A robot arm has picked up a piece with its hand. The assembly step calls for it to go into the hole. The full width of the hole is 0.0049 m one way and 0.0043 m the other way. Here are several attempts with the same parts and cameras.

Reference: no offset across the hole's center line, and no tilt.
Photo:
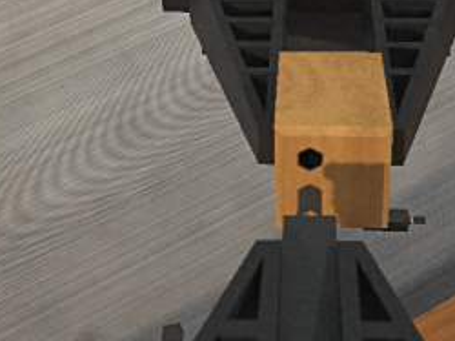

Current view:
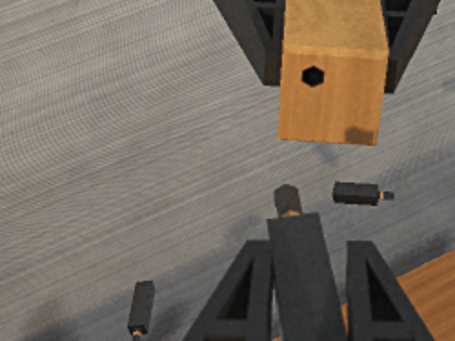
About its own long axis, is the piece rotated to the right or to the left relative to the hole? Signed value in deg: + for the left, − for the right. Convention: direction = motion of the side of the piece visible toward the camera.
7

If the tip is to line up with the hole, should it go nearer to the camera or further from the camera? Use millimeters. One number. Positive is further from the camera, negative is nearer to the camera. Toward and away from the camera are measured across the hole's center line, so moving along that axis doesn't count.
-5
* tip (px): (285, 193)
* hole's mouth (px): (312, 76)
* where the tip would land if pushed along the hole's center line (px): (289, 95)

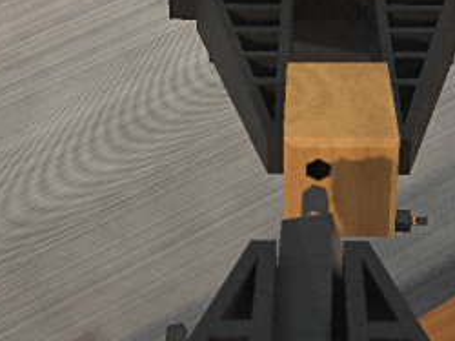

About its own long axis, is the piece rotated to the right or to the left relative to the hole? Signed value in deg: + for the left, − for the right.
13

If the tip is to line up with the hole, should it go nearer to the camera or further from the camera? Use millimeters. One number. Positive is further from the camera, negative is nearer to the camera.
4
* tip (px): (315, 193)
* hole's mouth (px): (318, 170)
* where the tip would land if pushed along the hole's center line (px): (315, 153)

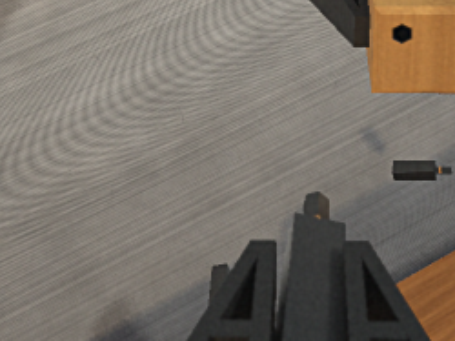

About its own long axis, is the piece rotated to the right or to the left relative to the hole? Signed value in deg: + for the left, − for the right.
-12

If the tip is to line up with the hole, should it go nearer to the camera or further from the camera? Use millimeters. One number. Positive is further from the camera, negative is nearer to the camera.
-1
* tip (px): (316, 201)
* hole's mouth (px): (402, 33)
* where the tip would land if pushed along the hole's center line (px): (315, 47)

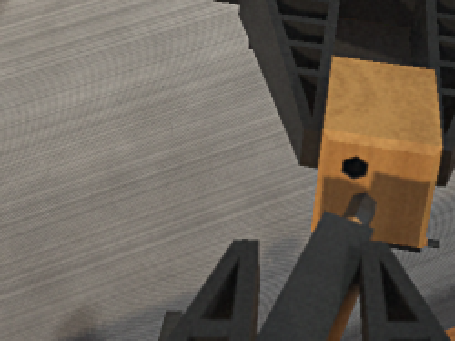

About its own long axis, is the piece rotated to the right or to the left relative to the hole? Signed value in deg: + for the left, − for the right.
0

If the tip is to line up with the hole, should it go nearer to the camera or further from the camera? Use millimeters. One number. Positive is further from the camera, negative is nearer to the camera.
0
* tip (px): (365, 202)
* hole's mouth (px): (354, 168)
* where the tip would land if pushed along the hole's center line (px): (366, 170)
